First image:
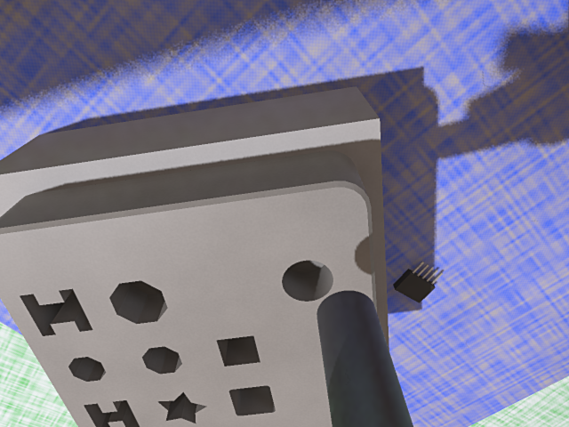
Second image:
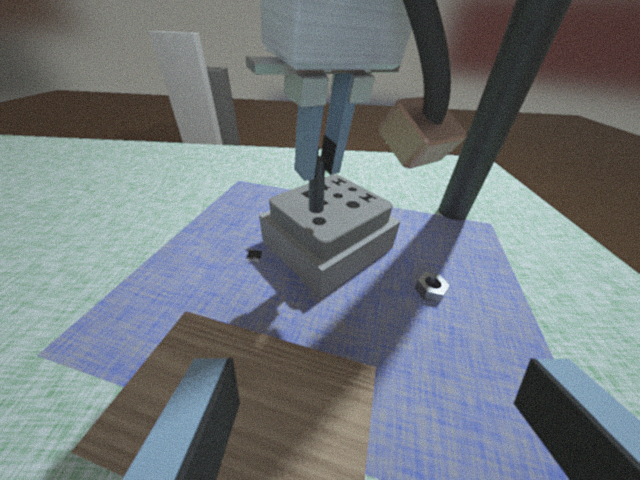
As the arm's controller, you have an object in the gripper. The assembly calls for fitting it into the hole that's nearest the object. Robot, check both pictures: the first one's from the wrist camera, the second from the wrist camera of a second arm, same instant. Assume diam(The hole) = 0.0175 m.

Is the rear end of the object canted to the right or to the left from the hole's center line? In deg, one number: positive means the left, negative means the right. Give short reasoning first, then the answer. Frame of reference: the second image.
Tip at (316, 209)
30 mm back along its center line: (316, 184)
If it were straight, that would be at (317, 184)
The difference has a component of 0.4 px to the left
At about 0.98 px/mm, that's 0.4 / 0.98 = 0.4 mm
Its rear end leans asin(0.4 / 30) = 1° that way, so its tip points to the right
Final answer: 1
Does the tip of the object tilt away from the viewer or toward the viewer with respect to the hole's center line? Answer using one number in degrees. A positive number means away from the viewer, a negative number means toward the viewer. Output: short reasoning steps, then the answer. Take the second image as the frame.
If it were straight, the object would be seen about 56° from end-on
It's seen about 56° from end-on
Its rear end leans 56 - 56 = 0°
Final answer: 0
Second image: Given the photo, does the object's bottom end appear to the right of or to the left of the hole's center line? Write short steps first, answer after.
Tip at (316, 209), hole at (319, 221)
Gap along the axis ≈ 24.0 mm
Pushed straight in, it lands at (315, 226)
Its miss has a component of 3.2 px to the left
Scale that way ≈ 0.85 px/mm
Offset = 3.2 / 0.85 = 3.8 mm
Final answer: left
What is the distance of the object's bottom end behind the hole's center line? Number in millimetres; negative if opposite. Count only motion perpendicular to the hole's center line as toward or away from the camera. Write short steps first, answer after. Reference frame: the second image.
The second image: tip at (316, 209), hole at (319, 221)
The first image: tip at (345, 313), hole at (307, 281)
Let g be the gap along the axis, d the offset away from the second image's camera, and s the offset to the right in the second image
s ≈ -3.8 mm
In the second image it looks 12.8 mm out along the axis: 0.81 g + 0.59 d = 12.8
In the first image it looks 9.9 mm across the axis (right is positive): -0.63 d - 0.77 s = 9.9
Solving: g = 23.9 mm, d = -11.1 mm
Final answer: -11.1
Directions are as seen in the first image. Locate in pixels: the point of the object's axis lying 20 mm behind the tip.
(358, 370)
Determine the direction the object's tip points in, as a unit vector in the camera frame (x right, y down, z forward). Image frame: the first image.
[-0.03, -0.48, 0.88]
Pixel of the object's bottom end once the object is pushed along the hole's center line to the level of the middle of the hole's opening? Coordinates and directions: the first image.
(335, 263)
